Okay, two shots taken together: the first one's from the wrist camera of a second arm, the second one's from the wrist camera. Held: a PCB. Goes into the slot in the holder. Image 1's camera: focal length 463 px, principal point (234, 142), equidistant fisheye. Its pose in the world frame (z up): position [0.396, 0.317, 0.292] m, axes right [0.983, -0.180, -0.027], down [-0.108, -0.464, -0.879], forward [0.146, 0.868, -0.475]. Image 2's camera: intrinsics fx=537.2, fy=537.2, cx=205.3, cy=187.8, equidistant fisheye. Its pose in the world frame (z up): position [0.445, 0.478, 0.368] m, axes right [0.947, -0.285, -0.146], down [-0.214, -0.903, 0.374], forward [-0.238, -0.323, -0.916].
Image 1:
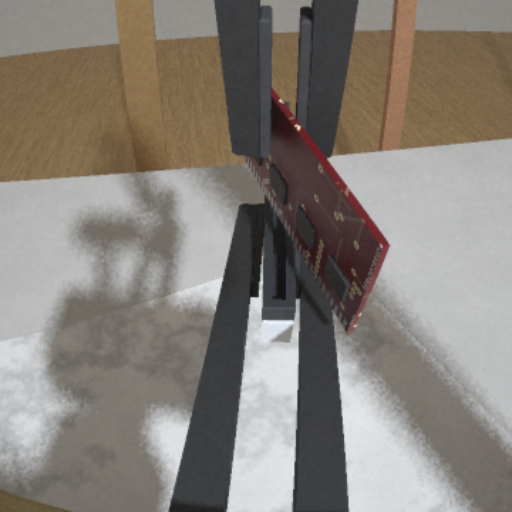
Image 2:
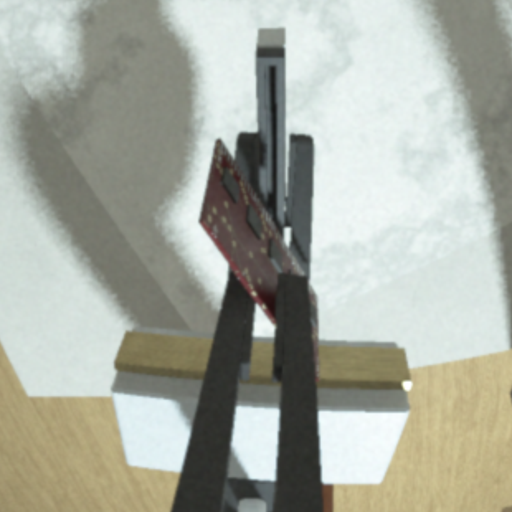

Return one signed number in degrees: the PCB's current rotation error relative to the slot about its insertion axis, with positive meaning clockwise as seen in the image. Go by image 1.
-25

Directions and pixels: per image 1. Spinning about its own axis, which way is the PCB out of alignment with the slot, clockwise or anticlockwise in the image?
It's out anticlockwise.

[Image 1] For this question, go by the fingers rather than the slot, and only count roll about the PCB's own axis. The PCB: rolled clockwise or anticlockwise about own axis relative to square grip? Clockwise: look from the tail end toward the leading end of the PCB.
Anticlockwise

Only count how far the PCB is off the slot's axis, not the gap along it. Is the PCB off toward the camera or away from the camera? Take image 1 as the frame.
toward the camera

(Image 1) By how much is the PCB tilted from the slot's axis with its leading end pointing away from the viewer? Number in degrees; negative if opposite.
0
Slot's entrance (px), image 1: (279, 185)
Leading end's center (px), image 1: (281, 217)
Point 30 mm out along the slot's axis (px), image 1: (282, 104)
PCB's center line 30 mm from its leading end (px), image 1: (286, 131)
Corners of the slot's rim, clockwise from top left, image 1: (273, 105), (282, 105), (285, 299), (272, 299)
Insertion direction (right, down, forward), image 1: [0.04, 0.72, 0.69]
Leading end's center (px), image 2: (273, 226)
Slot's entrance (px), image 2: (272, 176)
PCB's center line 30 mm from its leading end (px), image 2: (269, 300)
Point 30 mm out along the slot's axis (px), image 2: (268, 245)
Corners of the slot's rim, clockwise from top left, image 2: (264, 65), (276, 65), (276, 263), (267, 262)
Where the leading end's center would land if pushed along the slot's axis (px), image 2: (273, 216)
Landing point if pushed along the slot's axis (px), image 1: (281, 229)

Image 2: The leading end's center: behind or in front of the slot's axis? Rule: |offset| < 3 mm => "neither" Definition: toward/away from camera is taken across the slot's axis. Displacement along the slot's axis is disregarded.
Behind

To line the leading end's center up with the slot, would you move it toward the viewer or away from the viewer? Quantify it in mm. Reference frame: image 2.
Toward, 15.4 mm
